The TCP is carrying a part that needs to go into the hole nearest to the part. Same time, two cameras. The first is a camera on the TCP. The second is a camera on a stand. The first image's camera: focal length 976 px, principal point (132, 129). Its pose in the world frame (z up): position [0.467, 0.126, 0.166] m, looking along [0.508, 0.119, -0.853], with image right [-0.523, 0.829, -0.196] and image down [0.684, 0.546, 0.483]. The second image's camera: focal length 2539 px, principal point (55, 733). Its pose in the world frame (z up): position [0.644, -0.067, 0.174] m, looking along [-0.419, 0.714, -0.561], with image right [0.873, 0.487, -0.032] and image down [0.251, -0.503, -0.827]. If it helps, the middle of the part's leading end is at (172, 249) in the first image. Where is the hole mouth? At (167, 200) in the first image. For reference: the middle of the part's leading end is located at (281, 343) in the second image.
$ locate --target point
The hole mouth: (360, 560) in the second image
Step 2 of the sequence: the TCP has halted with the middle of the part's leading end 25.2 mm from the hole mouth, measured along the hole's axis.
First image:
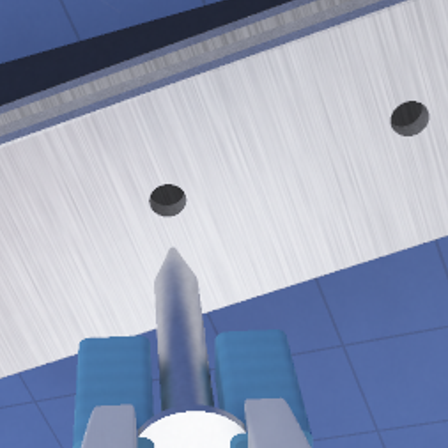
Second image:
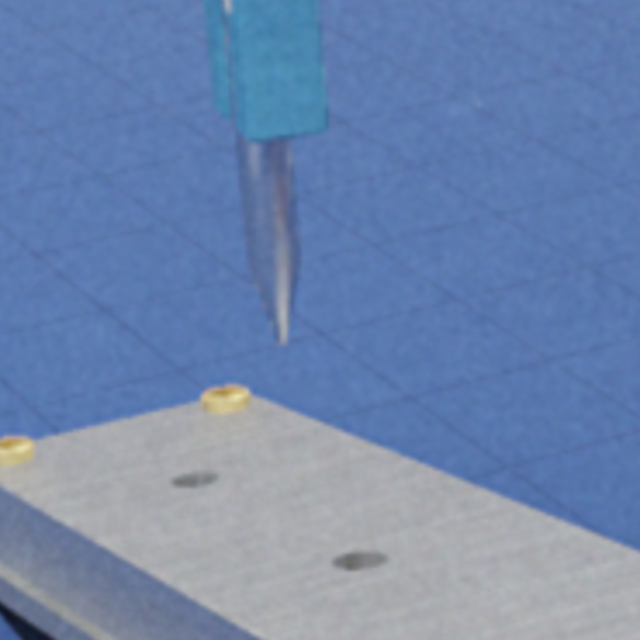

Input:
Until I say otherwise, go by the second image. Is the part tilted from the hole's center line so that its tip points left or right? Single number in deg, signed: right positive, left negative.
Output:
0

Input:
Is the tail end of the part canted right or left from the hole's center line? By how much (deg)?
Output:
0°

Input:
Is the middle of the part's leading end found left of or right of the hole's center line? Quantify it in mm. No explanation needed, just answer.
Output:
6.3 mm left

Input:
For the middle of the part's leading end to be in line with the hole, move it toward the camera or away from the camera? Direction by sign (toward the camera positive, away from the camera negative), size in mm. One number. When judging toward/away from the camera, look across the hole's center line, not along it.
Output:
-1.3

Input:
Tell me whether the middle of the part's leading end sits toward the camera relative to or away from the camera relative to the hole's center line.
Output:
Toward
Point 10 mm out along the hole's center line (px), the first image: (170, 232)
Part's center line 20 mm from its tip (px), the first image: (181, 338)
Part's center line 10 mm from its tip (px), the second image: (273, 249)
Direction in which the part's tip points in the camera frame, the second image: [0.12, 0.92, 0.38]
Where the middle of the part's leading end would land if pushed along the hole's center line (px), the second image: (302, 570)
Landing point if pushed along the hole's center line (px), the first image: (164, 165)

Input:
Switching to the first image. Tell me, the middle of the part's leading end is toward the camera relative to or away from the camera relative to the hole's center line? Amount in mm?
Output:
6.4 mm toward

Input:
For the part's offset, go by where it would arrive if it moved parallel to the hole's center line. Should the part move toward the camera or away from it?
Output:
away
